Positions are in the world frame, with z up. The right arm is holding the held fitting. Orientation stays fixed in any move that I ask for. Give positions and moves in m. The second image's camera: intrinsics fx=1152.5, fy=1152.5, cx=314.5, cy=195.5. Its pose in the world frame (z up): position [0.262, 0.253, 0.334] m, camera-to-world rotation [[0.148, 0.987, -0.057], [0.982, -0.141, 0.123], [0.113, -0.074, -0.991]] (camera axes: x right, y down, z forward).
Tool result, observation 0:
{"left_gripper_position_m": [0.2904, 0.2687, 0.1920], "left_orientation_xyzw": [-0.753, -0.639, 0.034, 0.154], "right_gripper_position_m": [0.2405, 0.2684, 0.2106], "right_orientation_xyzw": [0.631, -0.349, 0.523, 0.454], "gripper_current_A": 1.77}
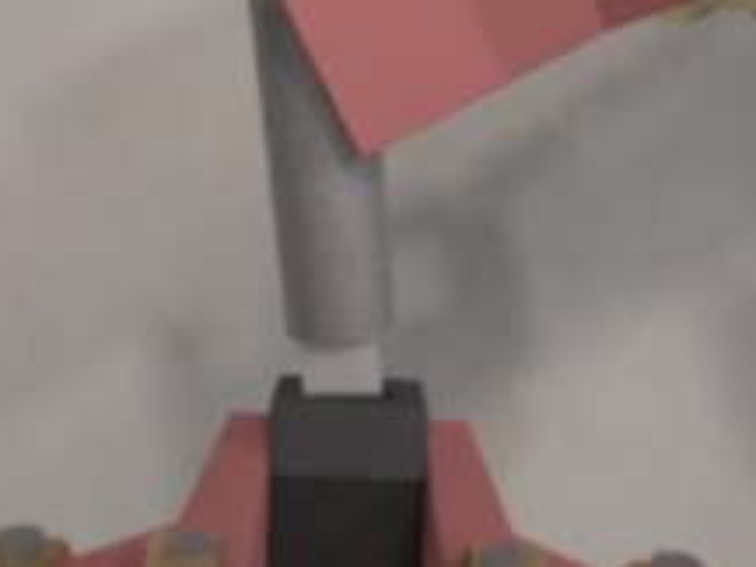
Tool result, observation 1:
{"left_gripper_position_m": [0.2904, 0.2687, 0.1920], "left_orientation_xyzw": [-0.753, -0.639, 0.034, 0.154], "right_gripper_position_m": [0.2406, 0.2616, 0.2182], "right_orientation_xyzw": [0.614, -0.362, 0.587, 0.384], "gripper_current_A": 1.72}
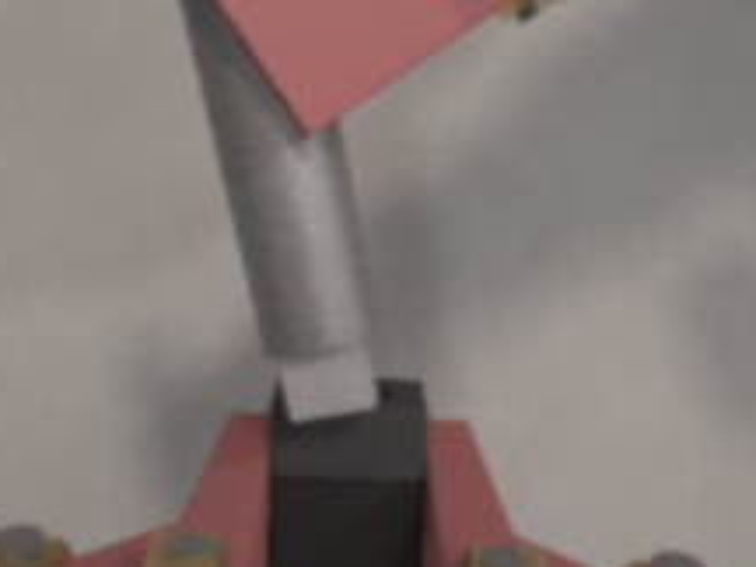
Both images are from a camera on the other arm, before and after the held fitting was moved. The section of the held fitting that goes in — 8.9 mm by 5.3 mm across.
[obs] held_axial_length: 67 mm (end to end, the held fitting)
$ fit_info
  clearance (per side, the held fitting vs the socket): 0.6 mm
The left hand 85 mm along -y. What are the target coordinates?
[0.2904, 0.1837, 0.1920]
